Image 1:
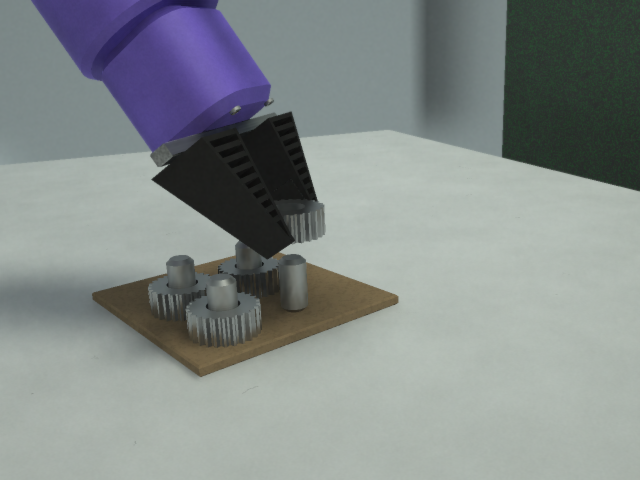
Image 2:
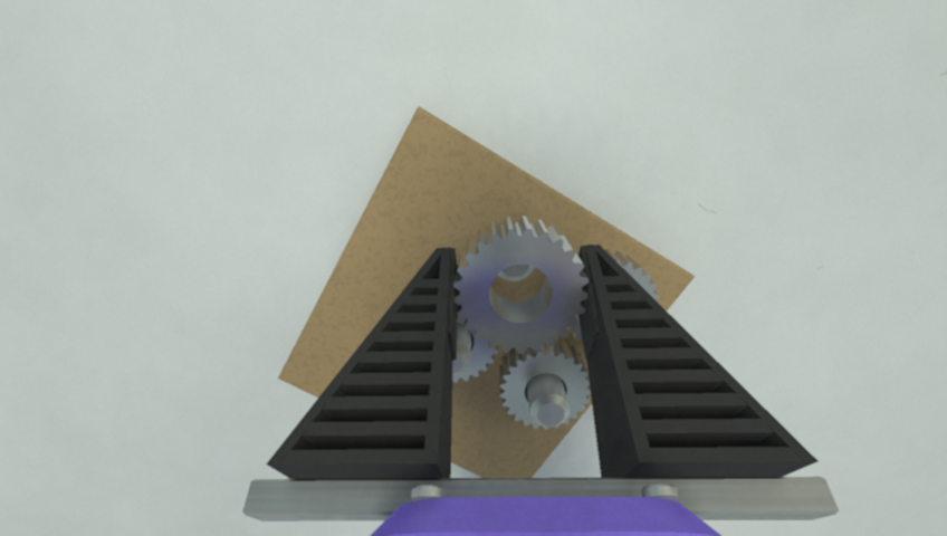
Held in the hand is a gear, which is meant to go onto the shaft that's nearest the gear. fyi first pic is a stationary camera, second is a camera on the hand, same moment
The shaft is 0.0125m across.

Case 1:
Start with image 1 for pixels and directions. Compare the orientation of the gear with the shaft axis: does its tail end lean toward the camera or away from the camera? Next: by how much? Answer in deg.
0 deg
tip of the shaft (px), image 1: (291, 257)
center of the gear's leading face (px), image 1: (290, 234)
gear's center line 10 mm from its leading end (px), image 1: (289, 212)
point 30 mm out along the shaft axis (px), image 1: (287, 191)
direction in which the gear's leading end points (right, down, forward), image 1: [0.04, 0.96, 0.28]
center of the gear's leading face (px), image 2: (516, 275)
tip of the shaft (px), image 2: (514, 262)
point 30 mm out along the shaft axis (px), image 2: (523, 306)
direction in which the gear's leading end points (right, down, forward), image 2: [0.02, -0.33, 0.94]
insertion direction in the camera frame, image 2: [0.02, -0.33, 0.94]
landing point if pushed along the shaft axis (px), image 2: (514, 262)
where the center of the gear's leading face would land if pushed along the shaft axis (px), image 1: (291, 257)
